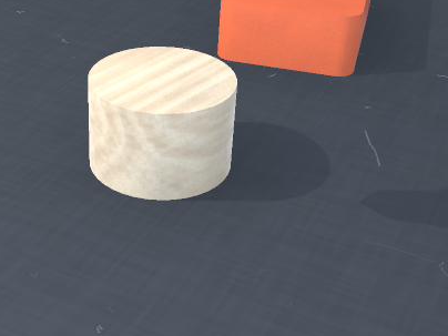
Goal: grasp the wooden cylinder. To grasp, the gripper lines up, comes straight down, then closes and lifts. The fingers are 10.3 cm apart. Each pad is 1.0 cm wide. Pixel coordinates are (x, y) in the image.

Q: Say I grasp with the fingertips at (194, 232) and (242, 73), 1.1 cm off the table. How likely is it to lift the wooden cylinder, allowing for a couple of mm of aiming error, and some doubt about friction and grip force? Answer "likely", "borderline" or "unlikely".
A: borderline
